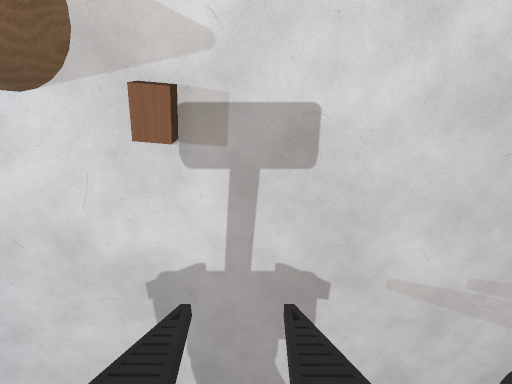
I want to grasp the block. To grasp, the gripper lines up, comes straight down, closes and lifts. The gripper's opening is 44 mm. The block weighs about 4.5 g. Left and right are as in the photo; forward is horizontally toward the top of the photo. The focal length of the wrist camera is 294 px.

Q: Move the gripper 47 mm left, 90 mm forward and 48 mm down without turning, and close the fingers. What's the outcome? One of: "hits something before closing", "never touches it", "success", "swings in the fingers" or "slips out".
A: success

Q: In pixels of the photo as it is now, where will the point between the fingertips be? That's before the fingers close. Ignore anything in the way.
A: [146, 100]

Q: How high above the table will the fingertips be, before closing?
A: 7 mm

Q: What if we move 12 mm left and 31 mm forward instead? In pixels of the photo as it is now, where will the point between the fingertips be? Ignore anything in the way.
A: [207, 255]

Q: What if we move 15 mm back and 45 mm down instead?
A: [242, 273]

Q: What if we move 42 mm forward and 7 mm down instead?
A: [236, 226]

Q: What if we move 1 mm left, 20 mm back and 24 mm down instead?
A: [239, 303]

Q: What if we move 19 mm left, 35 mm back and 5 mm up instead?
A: [201, 370]

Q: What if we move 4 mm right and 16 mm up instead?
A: [245, 340]
